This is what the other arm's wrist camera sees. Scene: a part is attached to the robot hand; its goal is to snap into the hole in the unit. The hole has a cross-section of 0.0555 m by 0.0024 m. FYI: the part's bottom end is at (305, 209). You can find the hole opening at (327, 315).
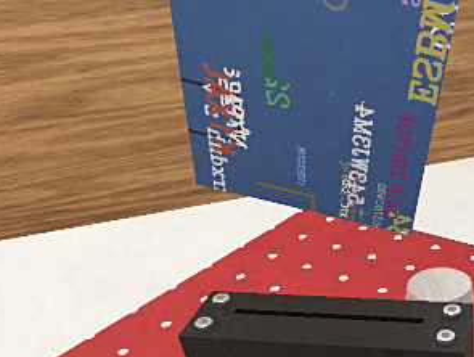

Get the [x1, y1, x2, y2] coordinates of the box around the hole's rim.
[233, 308, 424, 323]
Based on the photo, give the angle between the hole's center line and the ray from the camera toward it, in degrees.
57 deg
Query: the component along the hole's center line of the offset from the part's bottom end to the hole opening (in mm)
33 mm
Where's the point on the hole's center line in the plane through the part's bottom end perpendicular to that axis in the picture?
(307, 205)
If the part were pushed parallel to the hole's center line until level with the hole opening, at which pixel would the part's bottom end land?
(325, 320)
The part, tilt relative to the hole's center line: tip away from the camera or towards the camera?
Away
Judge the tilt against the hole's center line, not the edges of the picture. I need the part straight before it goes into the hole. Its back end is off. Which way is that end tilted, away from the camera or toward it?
Toward the camera.
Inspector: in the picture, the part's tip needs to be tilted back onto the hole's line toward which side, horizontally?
Right
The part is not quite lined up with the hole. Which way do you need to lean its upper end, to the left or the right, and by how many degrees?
To the left, 9°
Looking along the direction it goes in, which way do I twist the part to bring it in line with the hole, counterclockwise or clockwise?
Twist it 2° clockwise.
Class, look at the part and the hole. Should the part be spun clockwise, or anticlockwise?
clockwise
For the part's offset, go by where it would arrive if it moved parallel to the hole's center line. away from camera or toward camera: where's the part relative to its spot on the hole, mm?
toward camera, 2 mm
